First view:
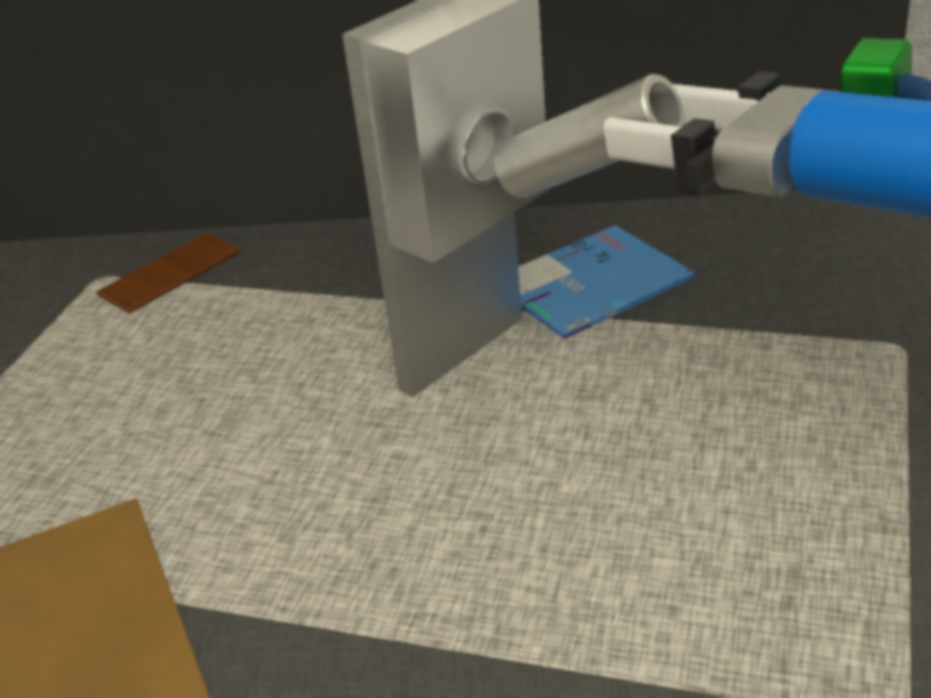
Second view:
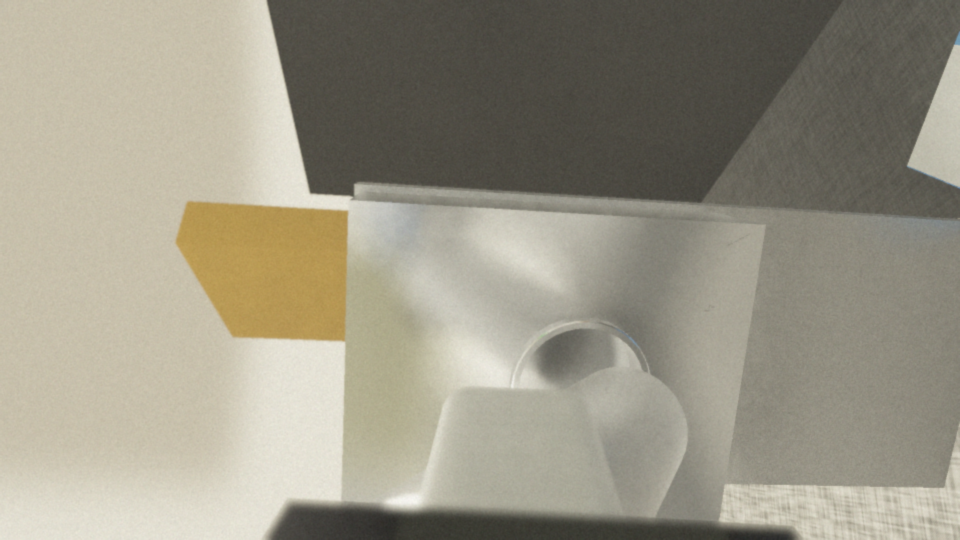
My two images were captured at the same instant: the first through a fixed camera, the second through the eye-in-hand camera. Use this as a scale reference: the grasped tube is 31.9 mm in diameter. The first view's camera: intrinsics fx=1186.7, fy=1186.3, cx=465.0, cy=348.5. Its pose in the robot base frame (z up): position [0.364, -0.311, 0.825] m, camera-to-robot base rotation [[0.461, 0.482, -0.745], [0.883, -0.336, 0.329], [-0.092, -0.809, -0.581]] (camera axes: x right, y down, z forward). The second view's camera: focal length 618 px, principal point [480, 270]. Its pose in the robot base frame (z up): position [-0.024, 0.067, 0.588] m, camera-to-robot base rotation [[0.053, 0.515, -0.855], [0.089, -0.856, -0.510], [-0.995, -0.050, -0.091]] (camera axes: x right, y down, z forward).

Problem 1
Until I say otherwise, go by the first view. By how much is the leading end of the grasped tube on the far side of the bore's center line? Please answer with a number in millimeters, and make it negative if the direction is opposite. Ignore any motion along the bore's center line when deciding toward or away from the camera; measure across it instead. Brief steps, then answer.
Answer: The first view: leading end at [515, 169], bore at [490, 147]
The second view: leading end at [624, 427], bore at [581, 389]
Let g be the gap along the axis, d the offset away from the first view's camera, and s the offset downward in the first view
s ≈ 6.8 mm
In the first view it looks 16.6 mm out along the axis: 0.78 g + 0.63 d = 16.6
In the second view it looks 4.2 mm across the axis (right is positive): 0.94 d + 0.34 s = 4.2
Solving: g = 19.7 mm, d = 2.0 mm
=> +2.0
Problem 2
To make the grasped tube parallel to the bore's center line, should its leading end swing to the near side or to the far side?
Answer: near side
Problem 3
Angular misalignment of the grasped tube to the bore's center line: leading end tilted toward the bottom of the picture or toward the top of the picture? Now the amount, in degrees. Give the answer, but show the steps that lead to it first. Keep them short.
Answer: Leading end at [515, 169]
50 mm back along its center line: [586, 139]
If it were straight, that would be at [590, 194]
The difference has a component of 50.6 px toward the top of the picture
At about 2.02 px/mm, that's 50.6 / 2.02 = 25.0 mm
Its back end leans asin(25.0 / 50) = 30° that way, so its leading end points toward the bottom of the picture
=> 30° down
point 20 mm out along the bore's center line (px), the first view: [518, 156]
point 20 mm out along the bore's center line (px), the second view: [600, 419]
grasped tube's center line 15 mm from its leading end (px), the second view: [610, 441]
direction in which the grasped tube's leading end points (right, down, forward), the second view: [0.43, 0.00, 0.90]
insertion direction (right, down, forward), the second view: [-0.08, -0.20, 0.98]
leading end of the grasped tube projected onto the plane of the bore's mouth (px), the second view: [603, 397]
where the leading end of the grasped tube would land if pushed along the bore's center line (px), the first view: [488, 159]
